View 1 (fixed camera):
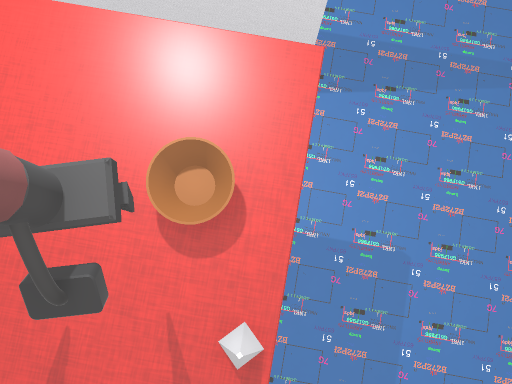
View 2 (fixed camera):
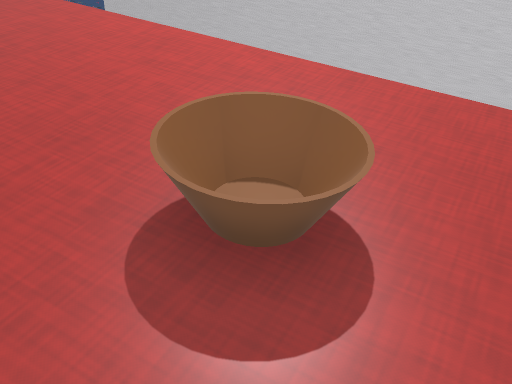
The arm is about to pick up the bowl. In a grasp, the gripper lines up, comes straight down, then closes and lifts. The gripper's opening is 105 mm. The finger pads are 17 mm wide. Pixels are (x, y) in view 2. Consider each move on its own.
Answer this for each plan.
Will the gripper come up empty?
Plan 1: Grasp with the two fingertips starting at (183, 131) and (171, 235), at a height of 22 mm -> Yes.
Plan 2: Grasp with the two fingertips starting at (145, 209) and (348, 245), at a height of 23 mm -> Yes.
